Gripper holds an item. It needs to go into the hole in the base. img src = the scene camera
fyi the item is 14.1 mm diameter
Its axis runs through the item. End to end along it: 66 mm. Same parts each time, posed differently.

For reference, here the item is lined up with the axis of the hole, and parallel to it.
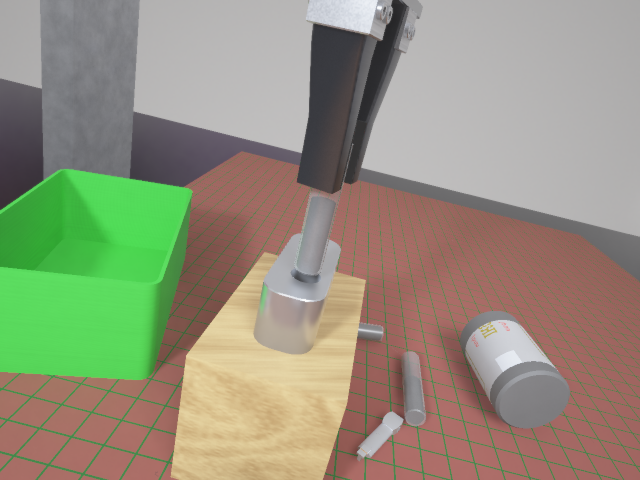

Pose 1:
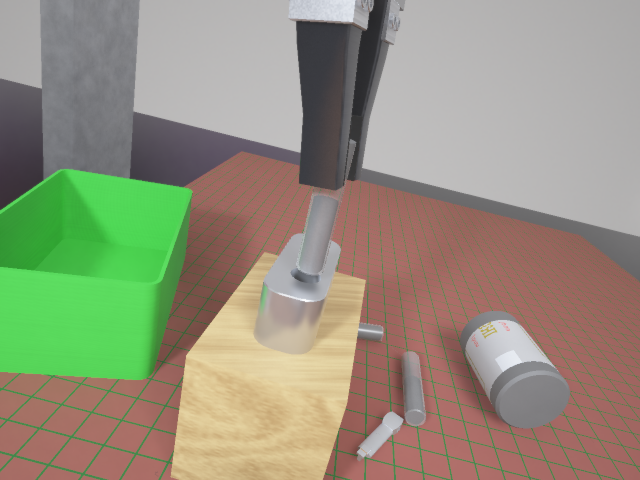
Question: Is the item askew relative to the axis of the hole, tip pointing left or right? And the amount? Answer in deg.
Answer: 0°
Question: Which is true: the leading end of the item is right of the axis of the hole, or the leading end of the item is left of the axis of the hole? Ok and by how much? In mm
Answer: 1.1 mm right
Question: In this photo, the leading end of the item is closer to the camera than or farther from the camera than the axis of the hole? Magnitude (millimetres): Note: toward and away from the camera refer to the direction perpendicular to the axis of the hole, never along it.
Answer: 1.5 mm closer

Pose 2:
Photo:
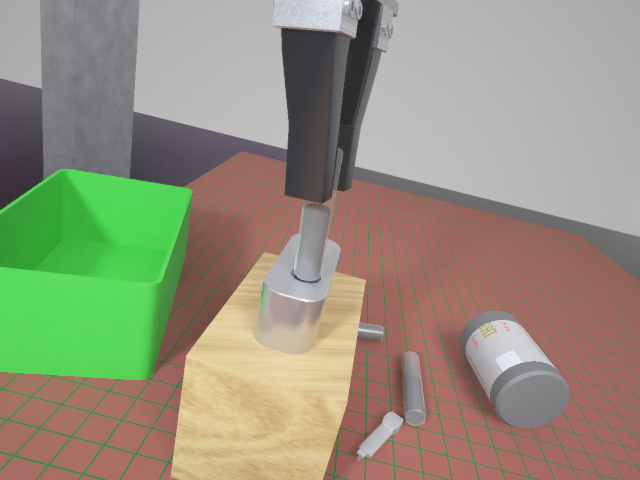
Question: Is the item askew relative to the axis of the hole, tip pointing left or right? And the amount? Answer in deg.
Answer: 4° right
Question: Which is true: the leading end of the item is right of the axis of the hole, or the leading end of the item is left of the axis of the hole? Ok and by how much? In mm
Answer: 0.6 mm right
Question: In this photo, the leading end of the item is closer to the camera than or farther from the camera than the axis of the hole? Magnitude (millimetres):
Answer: 0.4 mm closer

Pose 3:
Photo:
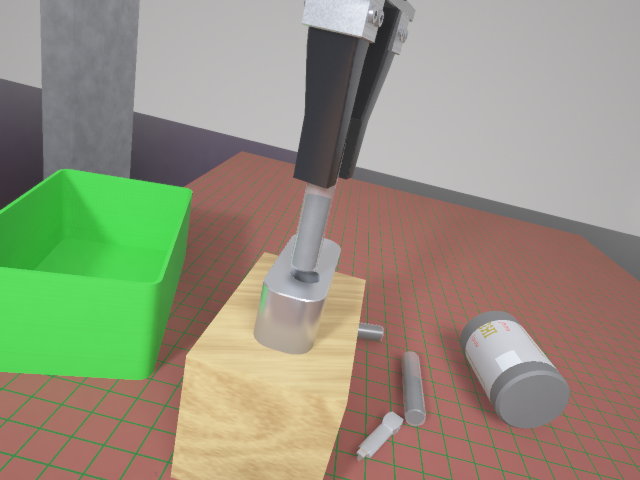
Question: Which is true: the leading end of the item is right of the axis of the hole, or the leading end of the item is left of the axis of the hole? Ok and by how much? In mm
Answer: 2.3 mm left
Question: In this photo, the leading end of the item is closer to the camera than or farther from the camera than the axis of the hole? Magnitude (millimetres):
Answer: 0.8 mm farther

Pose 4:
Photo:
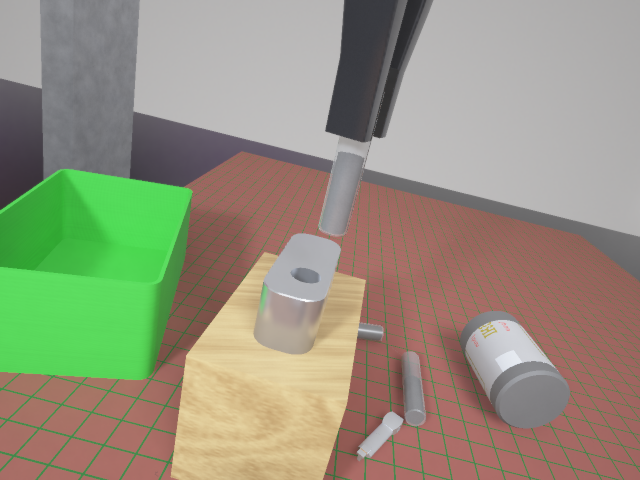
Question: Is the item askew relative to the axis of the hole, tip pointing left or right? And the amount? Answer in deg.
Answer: 0°
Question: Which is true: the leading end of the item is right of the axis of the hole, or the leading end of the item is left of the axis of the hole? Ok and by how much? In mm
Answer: 7.3 mm right
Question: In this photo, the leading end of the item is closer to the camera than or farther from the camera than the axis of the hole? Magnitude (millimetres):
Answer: 2.7 mm closer

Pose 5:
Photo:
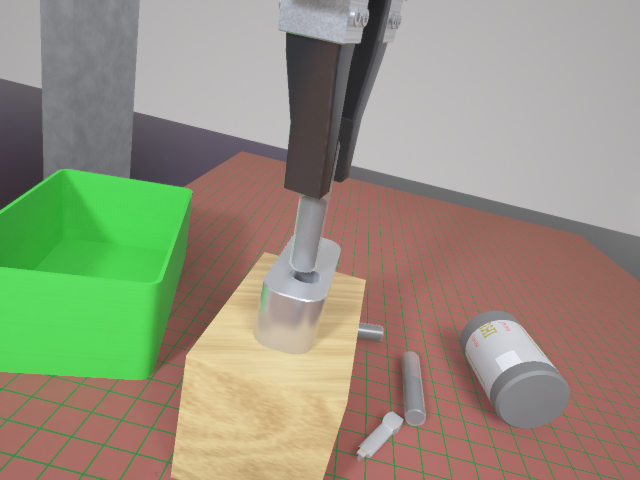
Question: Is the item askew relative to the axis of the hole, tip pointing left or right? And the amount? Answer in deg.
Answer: 3° right
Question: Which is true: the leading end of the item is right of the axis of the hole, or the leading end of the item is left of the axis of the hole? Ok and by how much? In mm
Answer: 2.6 mm left
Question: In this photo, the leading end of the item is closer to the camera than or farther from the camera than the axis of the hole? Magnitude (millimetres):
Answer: 3.6 mm farther

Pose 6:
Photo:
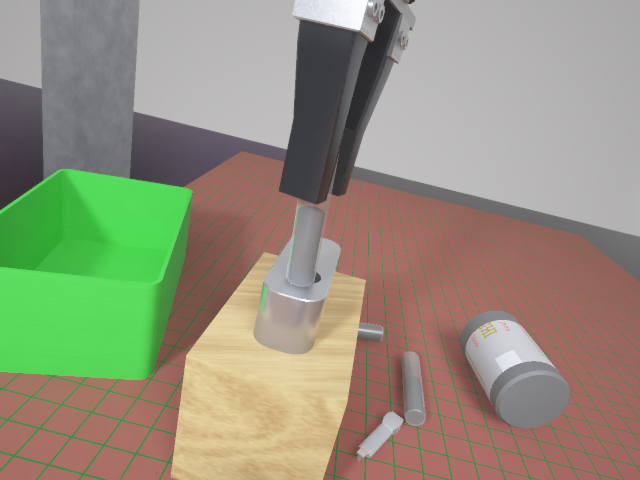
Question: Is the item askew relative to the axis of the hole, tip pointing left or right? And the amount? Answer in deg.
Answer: 3° right
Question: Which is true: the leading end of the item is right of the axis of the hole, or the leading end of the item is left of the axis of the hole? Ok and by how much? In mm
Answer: 2.4 mm left
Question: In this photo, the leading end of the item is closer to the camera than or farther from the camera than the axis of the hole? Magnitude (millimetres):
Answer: 7.8 mm closer
